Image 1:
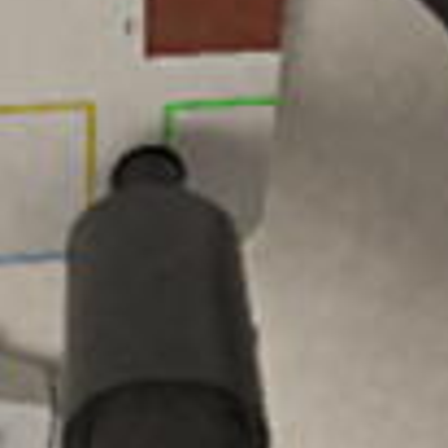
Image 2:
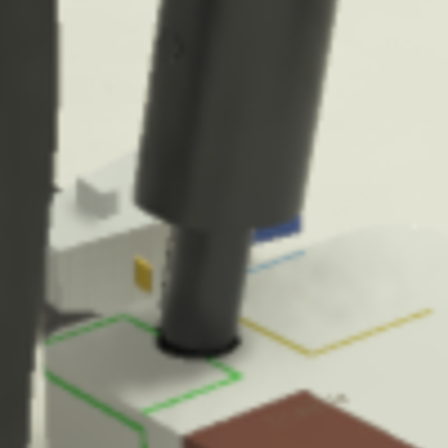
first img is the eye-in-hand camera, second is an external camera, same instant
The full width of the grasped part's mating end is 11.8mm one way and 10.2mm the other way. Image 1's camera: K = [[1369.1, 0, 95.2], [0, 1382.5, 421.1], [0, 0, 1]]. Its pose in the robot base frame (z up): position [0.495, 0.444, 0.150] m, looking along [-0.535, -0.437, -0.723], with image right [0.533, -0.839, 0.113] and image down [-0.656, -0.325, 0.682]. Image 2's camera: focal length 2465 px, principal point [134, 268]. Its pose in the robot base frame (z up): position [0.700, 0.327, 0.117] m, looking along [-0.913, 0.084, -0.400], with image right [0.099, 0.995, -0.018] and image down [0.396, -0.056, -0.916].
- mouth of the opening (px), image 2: [197, 341]
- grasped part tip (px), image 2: [197, 336]
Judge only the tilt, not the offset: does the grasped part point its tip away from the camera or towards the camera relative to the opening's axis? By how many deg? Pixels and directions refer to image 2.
0.0°
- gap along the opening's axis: 0.7 mm
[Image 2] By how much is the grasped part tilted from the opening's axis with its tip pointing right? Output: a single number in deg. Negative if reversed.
-8.4
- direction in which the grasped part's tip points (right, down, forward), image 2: [-0.13, 0.91, 0.40]
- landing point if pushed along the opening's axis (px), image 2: [197, 341]
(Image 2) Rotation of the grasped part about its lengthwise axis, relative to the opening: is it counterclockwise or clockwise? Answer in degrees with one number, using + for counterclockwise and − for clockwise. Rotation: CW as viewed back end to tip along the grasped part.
0.0
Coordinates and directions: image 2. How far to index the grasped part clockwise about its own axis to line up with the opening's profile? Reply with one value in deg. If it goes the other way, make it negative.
0.0
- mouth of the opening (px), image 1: [148, 177]
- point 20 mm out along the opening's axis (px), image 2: [196, 197]
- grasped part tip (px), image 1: [148, 180]
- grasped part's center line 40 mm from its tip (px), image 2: [242, 42]
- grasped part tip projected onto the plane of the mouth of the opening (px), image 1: [148, 177]
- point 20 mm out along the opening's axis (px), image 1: [168, 260]
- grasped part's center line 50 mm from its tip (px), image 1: [161, 386]
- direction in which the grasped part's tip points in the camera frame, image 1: [0.00, -0.62, 0.79]
